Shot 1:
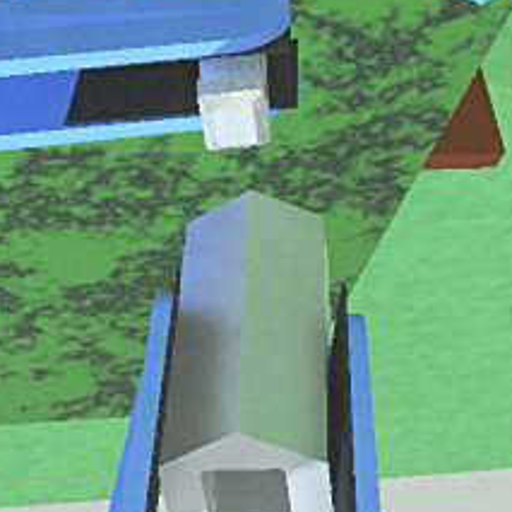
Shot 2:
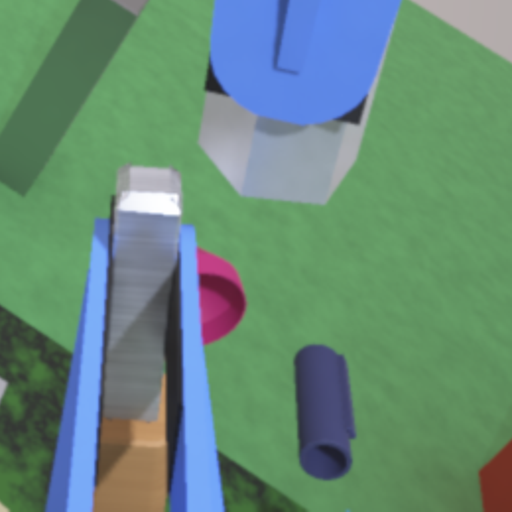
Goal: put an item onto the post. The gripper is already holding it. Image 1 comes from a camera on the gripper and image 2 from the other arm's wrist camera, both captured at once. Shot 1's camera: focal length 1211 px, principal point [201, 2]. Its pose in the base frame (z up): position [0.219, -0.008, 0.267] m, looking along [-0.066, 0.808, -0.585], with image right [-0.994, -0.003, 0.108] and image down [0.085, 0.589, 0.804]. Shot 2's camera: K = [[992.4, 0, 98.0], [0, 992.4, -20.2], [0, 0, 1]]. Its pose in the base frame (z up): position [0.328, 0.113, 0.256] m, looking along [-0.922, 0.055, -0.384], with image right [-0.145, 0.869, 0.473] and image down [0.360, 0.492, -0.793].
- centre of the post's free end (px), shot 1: [235, 127]
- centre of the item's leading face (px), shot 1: [259, 248]
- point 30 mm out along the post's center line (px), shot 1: [237, 271]
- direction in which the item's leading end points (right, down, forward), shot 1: [0.07, -0.52, 0.85]
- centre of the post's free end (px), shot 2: [150, 180]
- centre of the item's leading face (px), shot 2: [276, 153]
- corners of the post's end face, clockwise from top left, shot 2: [124, 161], [176, 165], [177, 200], [122, 196]
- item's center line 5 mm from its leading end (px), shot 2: [282, 126]
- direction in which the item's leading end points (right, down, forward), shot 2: [-0.07, 0.84, 0.53]
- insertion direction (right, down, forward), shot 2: [-0.05, 0.88, 0.47]
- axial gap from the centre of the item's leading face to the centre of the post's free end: 6 mm
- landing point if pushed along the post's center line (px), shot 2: [271, 183]
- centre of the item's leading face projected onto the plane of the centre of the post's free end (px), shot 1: [258, 223]

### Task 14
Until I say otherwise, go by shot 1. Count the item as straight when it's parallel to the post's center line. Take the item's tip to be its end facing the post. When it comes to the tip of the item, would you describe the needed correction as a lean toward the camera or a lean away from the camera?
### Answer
Away

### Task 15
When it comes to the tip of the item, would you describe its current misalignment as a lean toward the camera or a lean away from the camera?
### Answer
Toward

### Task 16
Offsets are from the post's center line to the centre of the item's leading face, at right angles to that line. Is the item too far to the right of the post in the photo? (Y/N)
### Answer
Y

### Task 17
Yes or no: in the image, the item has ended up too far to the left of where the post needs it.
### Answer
No

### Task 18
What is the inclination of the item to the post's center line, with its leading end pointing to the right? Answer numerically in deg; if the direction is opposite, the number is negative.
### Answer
3

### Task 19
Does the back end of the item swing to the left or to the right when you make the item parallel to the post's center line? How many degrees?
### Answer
right, 3°

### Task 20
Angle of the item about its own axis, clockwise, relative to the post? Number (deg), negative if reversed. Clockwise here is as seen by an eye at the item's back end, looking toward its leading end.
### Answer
1

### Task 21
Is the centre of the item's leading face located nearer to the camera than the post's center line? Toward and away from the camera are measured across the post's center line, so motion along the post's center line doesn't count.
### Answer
no
